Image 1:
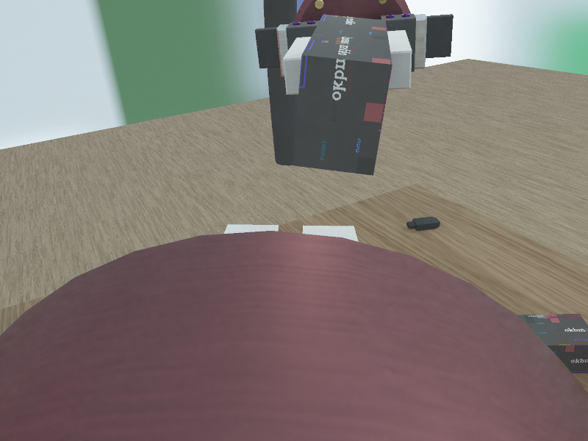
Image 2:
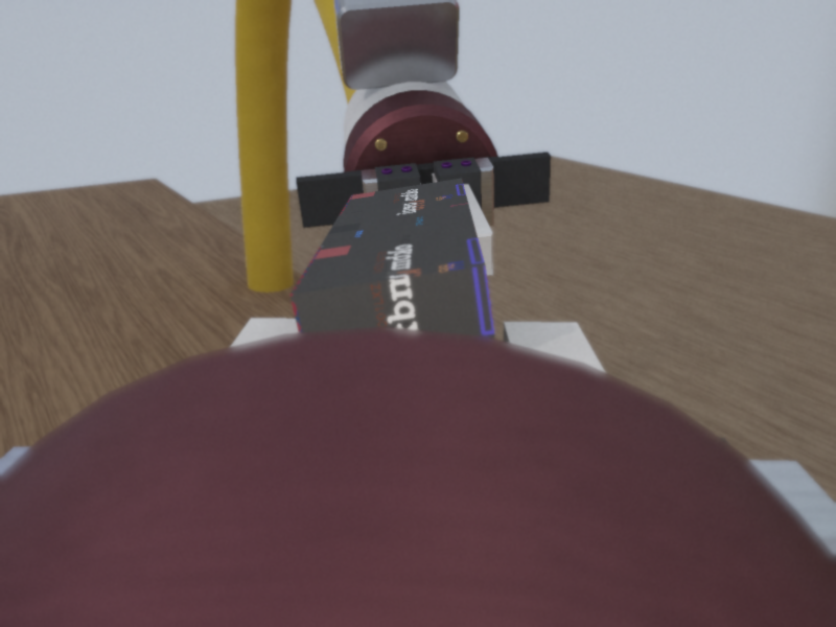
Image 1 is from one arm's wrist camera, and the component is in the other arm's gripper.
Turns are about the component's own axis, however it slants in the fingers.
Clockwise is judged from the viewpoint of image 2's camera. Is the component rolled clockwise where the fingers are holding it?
no
